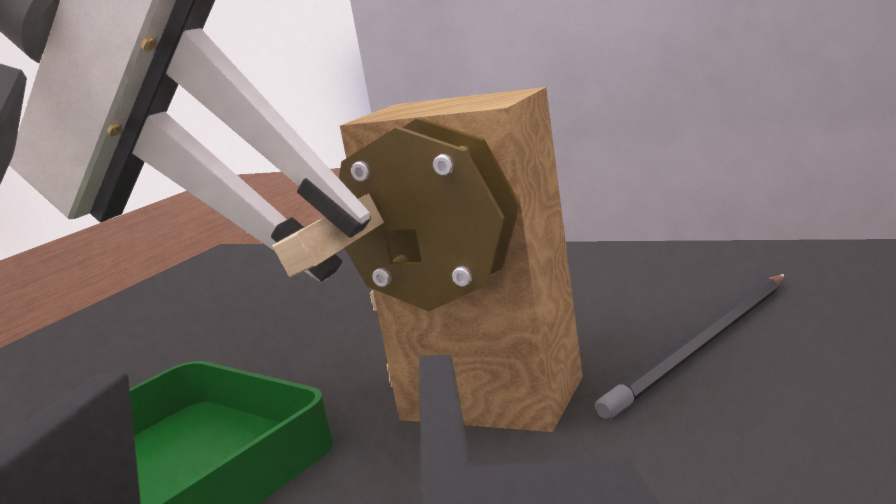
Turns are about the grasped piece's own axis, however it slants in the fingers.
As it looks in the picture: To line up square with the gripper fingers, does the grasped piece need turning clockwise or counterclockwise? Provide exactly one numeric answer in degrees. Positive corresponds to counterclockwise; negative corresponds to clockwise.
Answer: 26
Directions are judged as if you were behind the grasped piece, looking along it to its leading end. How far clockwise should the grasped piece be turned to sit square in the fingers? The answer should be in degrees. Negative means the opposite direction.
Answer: -26
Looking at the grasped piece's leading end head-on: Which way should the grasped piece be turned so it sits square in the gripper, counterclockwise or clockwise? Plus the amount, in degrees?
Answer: 26° clockwise
